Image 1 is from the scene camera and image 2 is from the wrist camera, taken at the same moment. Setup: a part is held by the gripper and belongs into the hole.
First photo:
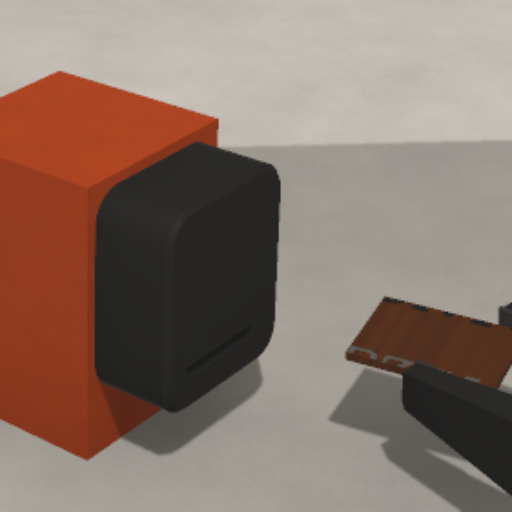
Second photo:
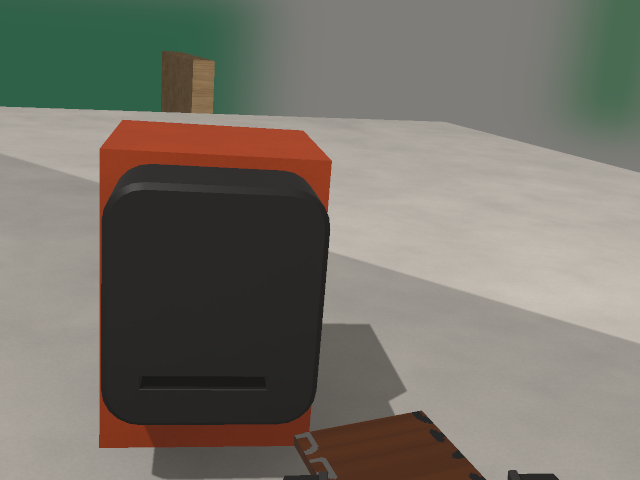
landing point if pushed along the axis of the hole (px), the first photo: x=288, y=298
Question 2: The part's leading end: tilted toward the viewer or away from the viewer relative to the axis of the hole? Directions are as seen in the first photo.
toward
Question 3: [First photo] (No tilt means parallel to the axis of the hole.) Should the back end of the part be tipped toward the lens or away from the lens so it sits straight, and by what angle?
Toward the lens, 9°
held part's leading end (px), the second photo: x=359, y=426
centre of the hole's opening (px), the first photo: x=220, y=350
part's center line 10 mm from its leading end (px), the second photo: x=382, y=457
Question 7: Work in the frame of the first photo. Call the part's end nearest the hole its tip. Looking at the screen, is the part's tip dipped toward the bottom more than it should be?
Yes
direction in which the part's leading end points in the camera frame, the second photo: [-0.33, -0.28, 0.90]
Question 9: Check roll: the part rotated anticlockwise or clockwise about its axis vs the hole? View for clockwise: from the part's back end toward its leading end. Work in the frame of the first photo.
anticlockwise
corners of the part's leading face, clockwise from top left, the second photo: x=293, y=434, x=421, y=409, x=420, y=420, x=293, y=444
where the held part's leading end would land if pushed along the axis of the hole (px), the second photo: x=339, y=376
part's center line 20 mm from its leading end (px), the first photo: x=454, y=350
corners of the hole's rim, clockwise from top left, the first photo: x=187, y=368, x=252, y=324, x=252, y=334, x=187, y=378
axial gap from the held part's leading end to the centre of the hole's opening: 20.0 mm
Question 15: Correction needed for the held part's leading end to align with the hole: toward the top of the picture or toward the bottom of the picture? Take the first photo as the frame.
down
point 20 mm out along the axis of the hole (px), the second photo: x=204, y=436
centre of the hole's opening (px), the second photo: x=204, y=383
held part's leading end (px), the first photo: x=365, y=327
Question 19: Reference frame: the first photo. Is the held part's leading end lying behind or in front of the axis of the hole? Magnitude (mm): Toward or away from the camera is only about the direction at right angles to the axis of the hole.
21.2 mm behind
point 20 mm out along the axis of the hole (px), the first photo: x=298, y=382
